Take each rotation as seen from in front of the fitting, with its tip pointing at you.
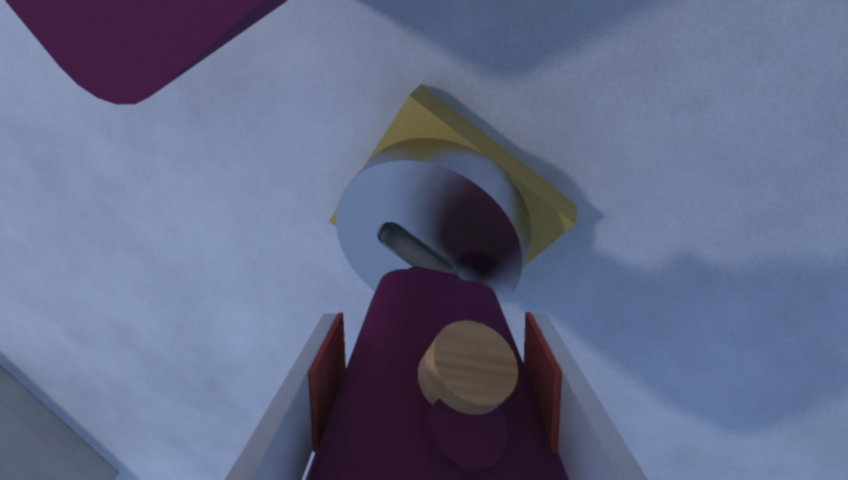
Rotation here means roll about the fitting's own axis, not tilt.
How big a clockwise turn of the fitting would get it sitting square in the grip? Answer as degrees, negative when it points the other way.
+19.1
